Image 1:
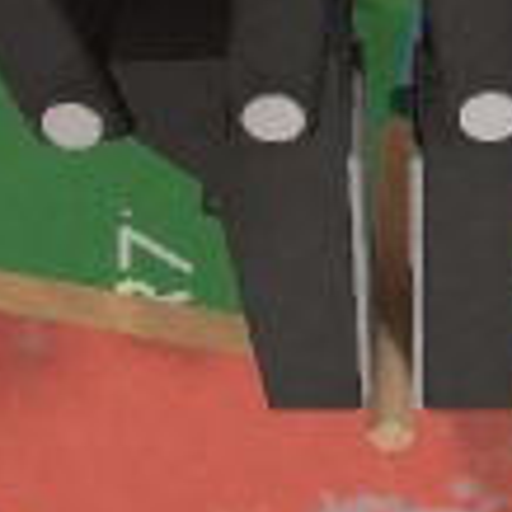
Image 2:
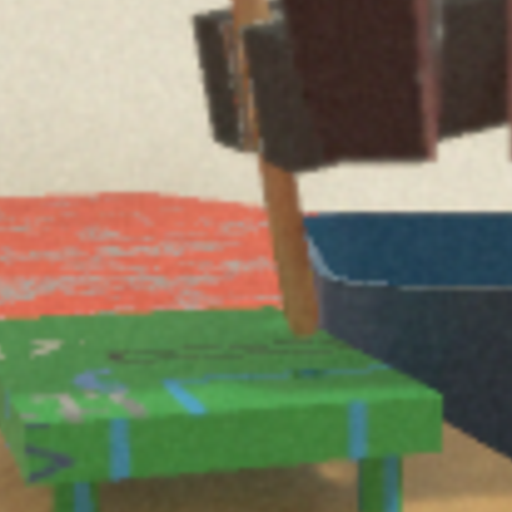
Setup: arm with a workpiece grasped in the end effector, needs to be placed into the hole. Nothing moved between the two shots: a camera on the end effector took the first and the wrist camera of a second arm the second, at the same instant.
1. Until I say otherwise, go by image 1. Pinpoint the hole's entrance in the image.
(407, 102)
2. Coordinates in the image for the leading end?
(397, 125)
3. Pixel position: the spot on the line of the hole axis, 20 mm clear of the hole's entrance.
(382, 194)
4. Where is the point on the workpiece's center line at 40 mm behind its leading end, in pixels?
(391, 413)
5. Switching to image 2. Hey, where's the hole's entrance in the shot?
(309, 373)
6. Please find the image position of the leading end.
(304, 333)
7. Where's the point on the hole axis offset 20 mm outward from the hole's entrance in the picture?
(308, 206)
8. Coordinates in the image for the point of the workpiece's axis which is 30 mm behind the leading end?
(263, 87)
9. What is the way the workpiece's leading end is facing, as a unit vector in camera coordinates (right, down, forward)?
[0.11, 0.92, 0.37]
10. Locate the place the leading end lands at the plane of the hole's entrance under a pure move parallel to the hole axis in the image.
(304, 373)
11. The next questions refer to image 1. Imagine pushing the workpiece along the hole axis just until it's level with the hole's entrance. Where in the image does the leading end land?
(403, 105)
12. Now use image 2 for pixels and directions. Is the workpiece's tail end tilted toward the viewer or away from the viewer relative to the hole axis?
toward
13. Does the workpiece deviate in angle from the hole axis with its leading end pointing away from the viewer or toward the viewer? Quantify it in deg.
away, 11°
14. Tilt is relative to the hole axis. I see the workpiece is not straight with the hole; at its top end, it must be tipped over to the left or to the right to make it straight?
It must be tipped to the right.
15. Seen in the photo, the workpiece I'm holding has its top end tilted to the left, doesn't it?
Yes
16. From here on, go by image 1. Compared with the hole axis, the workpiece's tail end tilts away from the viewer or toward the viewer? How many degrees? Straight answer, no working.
away, 10°
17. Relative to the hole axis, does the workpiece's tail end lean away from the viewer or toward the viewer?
away
